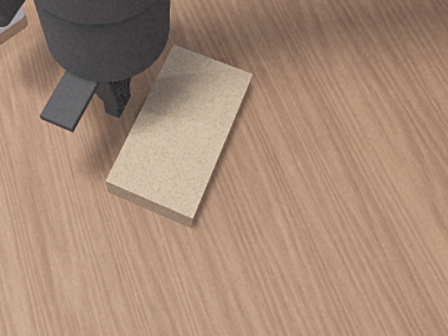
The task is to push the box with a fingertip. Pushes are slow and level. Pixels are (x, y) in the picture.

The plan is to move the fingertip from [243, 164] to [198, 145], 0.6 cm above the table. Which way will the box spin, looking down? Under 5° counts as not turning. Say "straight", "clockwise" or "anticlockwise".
straight
